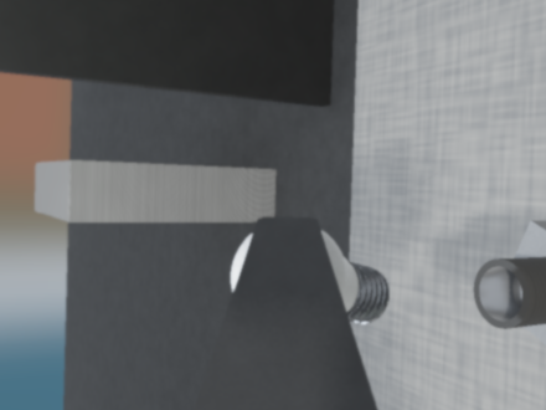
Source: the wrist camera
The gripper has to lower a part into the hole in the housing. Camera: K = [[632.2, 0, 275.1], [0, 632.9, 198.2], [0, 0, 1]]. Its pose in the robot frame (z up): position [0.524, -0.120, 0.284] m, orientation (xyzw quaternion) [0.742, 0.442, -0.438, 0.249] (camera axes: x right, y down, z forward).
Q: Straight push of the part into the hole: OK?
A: Not yet. Tilt the part's rear end 9.3 deg toward the bottom of the picture and 19.1 deg further from the camera, pivoting on its leading end. Shift the part 2.7 mm toward the bottom of the picture and 2.2 mm nearer to the camera. Then push it straight in.
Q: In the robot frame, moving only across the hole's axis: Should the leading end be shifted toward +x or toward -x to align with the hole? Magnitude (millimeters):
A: +x, 3.2 mm
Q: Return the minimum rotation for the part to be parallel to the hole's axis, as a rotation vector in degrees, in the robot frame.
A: [21, 3, 0]
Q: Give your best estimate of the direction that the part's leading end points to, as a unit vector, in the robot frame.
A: [0.05, -0.36, -0.93]
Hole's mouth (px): [500, 293]
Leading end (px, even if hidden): [367, 295]
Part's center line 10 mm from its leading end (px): [347, 290]
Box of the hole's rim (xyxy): [479, 266, 522, 321]
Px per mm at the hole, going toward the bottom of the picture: 3.0
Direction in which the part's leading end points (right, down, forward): [0.67, 0.23, 0.71]
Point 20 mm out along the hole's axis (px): [456, 297]
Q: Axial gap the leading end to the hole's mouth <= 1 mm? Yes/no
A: No
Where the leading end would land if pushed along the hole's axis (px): [493, 286]
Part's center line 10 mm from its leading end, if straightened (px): [339, 297]
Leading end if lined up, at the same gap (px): [372, 304]
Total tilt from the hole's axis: 21.2 deg
